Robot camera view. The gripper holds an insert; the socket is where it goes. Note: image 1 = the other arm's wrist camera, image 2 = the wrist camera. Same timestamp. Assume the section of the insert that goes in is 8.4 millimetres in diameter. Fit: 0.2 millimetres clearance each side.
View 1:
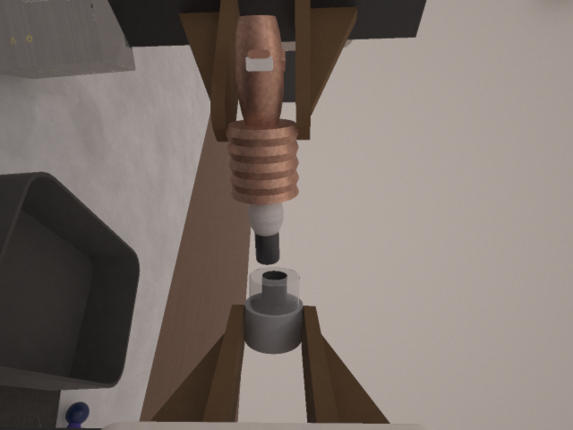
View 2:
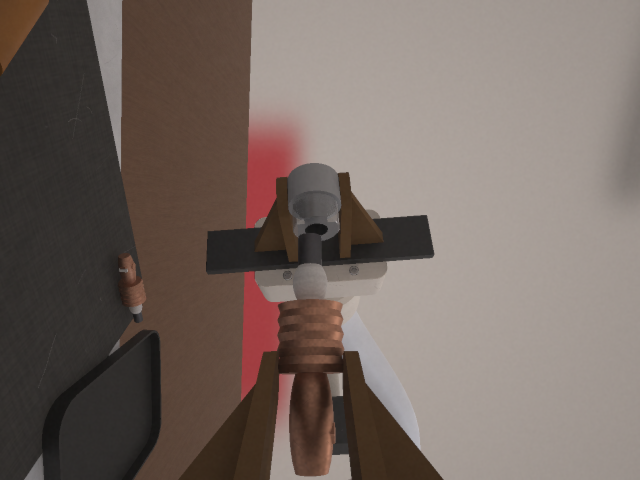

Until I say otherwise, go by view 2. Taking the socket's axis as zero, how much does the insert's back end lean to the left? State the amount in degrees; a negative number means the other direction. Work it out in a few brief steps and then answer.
Leading end at [309, 236]
50 mm back along its center line: [311, 382]
If it were straight, that would be at [317, 378]
The difference has a component of 7.6 px to the left
At about 3.21 px/mm, that's 7.6 / 3.21 = 2.4 mm
Its back end leans asin(2.4 / 50) = 3° that way, so its leading end points to the right
Final answer: +3

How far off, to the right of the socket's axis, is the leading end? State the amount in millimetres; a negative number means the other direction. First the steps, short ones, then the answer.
Leading end at [309, 236], socket at [316, 230]
Gap along the axis ≈ 4.7 mm
Pushed straight in, it lands at [309, 225]
Its miss has a component of 7.0 px to the left
Scale that way ≈ 2.69 px/mm
Offset = 7.0 / 2.69 = 2.6 mm
Final answer: -2.6

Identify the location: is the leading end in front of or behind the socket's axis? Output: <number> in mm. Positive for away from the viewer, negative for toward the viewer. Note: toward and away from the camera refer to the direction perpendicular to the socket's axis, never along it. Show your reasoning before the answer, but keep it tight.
View 2: leading end at [309, 236], socket at [316, 230]
View 1: leading end at [267, 259], socket at [274, 275]
Let g be the gap along the axis, d the offset away from view 2's camera, and s the offset to the right in view 2
s ≈ -2.6 mm
In view 2 it looks 2.3 mm out along the axis: 0.84 g + 0.54 d + 0.01 s = 2.3
In view 1 it looks 5.6 mm out along the axis: 0.93 g - 0.36 d - 0.01 s = 5.6
Solving: g = 4.8 mm, d = -3.1 mm
Final answer: -3.1

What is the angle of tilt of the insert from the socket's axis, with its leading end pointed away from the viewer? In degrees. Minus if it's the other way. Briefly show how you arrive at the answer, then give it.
If it were straight, the insert would be seen about 58° from end-on
It's seen about 70° from end-on
Its back end leans 70 - 58 = 12° away from the viewer, so its leading end points toward the viewer
Final answer: -12
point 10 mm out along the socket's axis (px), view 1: [275, 247]
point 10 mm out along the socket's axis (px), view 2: [317, 253]
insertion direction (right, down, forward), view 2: [-0.06, -0.85, 0.52]
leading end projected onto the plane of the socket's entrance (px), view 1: [267, 271]

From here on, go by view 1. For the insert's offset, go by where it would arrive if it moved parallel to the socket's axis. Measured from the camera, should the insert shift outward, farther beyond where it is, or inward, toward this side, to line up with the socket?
Inward

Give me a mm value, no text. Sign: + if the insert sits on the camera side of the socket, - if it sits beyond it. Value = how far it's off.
-3.2

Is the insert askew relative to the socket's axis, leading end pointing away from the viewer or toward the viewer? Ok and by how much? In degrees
away, 11 degrees

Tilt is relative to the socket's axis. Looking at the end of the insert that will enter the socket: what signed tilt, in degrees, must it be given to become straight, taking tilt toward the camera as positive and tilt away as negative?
11°
